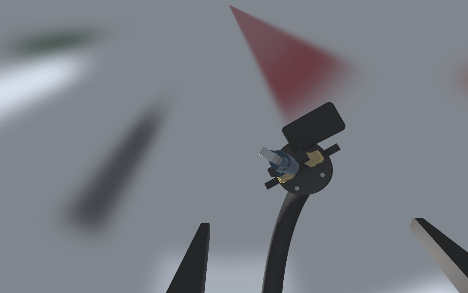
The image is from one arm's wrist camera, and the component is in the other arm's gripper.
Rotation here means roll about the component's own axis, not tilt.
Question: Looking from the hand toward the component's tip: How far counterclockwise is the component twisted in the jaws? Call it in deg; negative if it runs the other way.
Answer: -28

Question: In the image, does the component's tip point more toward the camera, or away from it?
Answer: Toward
